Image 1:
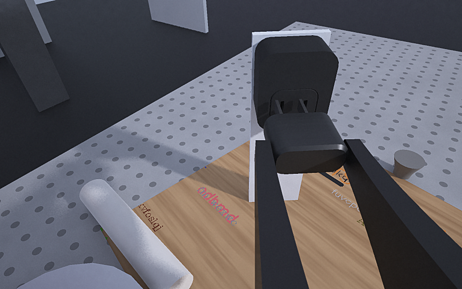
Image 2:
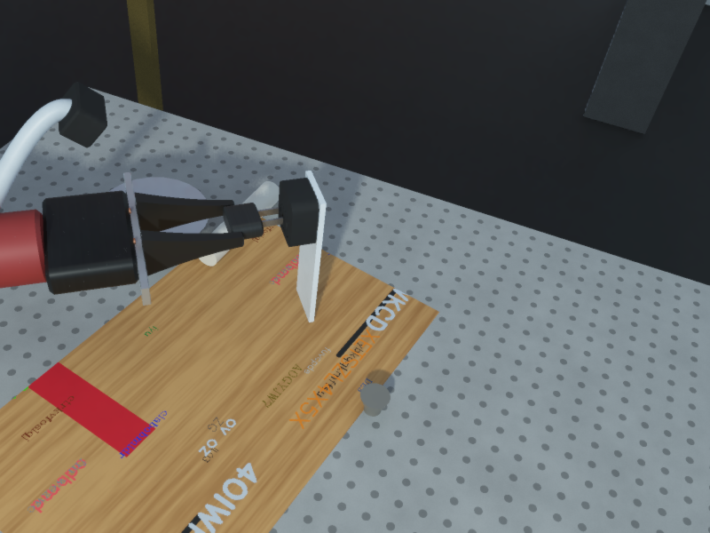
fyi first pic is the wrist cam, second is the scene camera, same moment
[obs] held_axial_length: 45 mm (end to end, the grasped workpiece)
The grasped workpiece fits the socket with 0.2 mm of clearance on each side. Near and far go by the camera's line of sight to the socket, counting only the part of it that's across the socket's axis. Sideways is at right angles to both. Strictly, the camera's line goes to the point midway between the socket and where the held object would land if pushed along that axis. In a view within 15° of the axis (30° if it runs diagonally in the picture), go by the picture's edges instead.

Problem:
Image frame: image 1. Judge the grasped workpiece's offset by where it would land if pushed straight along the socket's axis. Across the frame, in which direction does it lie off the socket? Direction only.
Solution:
left
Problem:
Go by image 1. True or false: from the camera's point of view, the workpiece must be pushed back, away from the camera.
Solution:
True
